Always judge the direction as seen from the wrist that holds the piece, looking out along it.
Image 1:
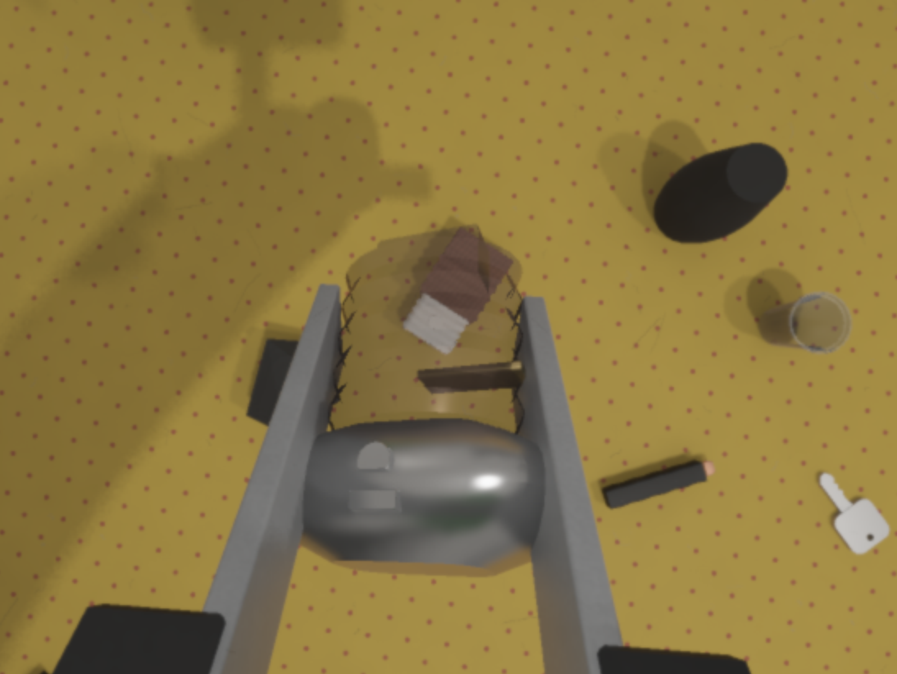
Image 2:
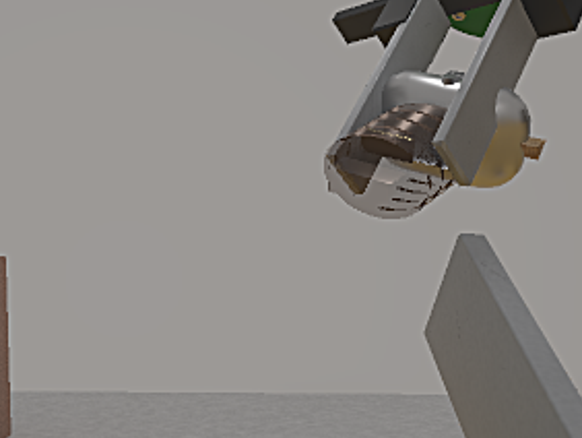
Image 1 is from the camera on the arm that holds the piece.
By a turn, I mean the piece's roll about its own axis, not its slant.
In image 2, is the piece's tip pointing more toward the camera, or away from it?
Toward
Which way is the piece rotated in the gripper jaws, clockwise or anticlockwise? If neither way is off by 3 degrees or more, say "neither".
Anticlockwise
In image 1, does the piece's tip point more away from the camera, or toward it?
Away
